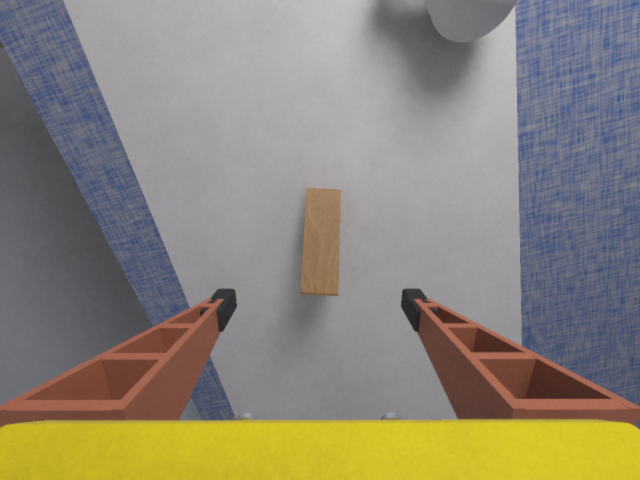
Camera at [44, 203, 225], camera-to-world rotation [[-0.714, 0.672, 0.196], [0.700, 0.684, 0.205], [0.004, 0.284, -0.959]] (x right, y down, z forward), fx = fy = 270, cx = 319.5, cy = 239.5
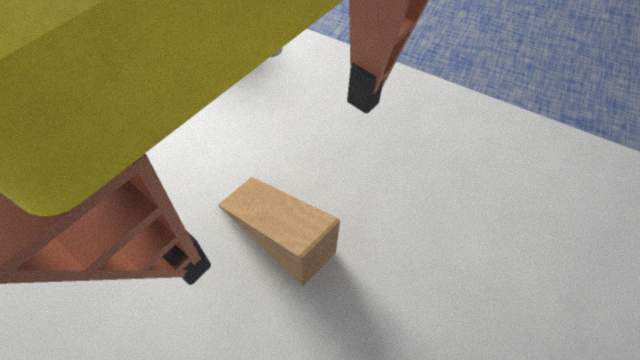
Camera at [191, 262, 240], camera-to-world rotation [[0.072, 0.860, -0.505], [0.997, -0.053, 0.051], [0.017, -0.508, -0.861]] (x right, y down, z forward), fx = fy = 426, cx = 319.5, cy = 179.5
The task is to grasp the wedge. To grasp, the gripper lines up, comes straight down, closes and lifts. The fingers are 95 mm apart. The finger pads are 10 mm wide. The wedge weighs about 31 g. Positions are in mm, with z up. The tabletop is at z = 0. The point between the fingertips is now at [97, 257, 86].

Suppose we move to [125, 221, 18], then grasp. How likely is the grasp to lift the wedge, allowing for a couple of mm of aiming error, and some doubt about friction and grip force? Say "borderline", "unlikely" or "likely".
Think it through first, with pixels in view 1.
Open fingertips: [204, 249] and [321, 249]
Their height above the table: 18 mm
Way in: a finger hits the wedge at [324, 263].
Answer: unlikely

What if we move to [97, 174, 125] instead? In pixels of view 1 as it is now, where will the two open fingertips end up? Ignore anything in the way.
[36, 208] and [291, 208]

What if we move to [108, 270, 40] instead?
[257, 287] and [382, 287]
